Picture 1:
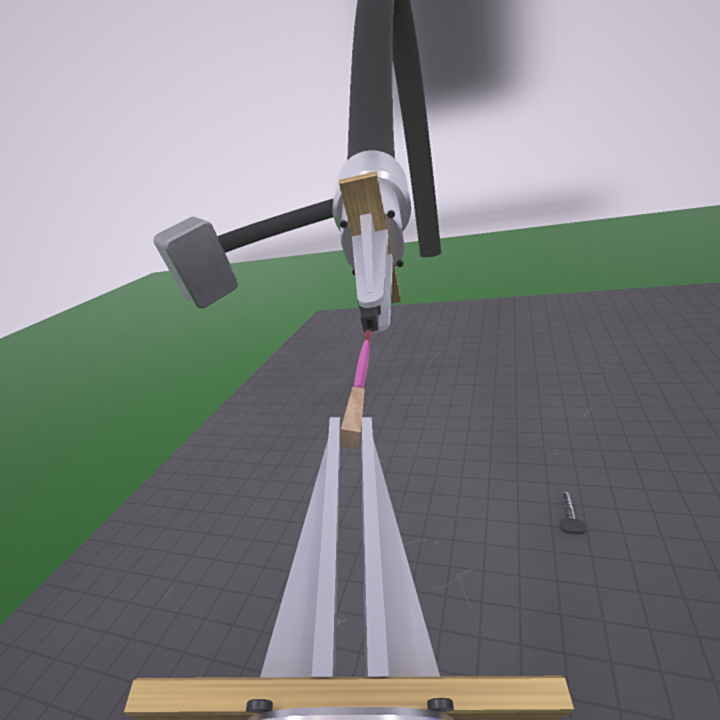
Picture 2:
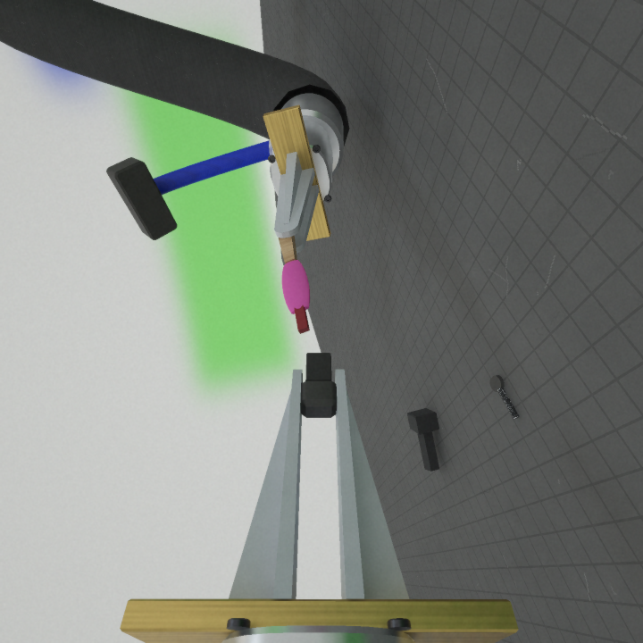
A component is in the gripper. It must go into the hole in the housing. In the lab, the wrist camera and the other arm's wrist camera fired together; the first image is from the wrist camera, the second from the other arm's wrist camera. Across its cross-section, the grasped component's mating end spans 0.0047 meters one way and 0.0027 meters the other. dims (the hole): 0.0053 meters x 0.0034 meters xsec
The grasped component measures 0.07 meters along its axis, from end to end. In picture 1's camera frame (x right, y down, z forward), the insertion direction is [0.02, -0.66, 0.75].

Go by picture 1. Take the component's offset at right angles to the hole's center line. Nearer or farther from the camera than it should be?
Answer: nearer
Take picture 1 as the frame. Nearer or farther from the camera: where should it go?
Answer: farther
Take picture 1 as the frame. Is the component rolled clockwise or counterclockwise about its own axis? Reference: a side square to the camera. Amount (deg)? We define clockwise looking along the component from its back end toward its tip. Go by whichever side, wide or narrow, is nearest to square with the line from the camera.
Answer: Hard to tell from this view: somewhere between 14° clockwise and 17° counterclockwise. A closer look or another angle would help.
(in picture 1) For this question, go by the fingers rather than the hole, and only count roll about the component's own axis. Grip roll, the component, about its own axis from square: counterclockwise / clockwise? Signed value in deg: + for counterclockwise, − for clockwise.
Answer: -7
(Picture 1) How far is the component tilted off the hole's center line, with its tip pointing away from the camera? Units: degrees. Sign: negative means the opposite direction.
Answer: 9
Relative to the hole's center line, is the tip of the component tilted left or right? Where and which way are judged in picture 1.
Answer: Right
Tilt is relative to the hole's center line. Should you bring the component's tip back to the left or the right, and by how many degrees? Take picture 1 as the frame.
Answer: The left, 5°
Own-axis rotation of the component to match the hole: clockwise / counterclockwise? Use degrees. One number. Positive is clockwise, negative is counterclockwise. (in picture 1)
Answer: -19
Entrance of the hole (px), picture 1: (369, 324)
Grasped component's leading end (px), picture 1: (368, 334)
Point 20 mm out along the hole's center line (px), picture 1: (369, 350)
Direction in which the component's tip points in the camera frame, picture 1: [0.11, -0.54, 0.84]
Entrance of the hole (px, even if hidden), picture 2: (318, 359)
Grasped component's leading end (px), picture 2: (303, 330)
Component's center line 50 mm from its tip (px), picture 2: (290, 257)
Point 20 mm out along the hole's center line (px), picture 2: (318, 323)
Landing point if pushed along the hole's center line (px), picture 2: (302, 360)
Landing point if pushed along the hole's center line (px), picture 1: (368, 313)
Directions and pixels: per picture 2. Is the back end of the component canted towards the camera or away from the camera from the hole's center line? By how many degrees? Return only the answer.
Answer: Towards, 3°
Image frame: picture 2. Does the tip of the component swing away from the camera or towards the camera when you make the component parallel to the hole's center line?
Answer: Towards
